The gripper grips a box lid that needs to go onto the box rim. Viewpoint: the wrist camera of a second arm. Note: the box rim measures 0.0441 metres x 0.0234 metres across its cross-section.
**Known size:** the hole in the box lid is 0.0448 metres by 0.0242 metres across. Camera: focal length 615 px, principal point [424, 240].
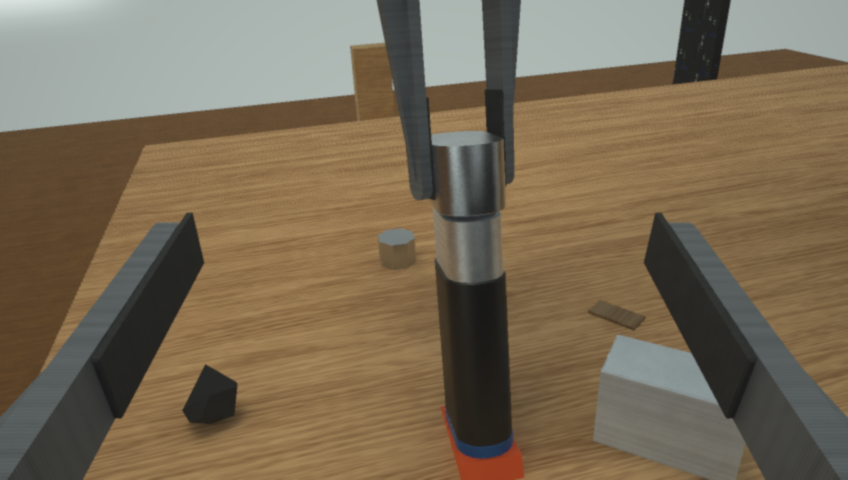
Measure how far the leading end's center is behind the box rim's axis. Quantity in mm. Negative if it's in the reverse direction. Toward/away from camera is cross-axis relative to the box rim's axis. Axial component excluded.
0
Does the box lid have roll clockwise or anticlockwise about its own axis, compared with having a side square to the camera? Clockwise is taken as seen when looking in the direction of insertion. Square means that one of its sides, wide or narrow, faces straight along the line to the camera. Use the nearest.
Anticlockwise
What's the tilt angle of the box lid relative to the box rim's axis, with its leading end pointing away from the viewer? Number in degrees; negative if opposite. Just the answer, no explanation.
0
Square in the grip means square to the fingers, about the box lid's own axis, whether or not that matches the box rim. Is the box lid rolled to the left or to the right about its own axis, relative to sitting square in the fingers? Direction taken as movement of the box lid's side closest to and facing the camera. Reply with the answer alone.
Left
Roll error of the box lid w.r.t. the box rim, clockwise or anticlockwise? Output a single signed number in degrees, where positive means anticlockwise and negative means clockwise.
0
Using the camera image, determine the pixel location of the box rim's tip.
[465, 209]
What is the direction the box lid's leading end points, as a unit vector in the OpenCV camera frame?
[0.08, 0.96, 0.28]
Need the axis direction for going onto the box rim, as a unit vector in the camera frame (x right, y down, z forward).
[0.08, 0.96, 0.28]
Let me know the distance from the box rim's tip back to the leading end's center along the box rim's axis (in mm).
3 mm
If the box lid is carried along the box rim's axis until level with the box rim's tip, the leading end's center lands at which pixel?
[465, 208]
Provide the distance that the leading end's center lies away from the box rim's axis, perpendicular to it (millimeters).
0 mm
